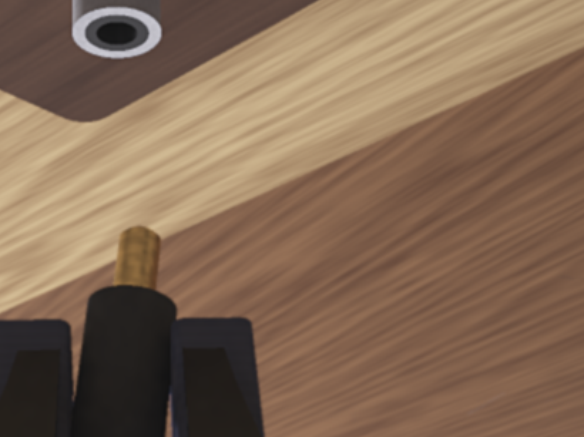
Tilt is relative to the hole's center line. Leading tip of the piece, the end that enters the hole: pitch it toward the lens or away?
Toward the lens
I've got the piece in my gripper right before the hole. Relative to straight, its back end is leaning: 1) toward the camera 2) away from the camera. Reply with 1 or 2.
1
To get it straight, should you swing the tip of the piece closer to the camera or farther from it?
closer
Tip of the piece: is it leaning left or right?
Right.
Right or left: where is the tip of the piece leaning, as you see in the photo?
right
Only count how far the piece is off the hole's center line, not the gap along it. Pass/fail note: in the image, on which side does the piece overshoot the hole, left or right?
Right
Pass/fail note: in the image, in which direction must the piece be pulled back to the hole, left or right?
Left
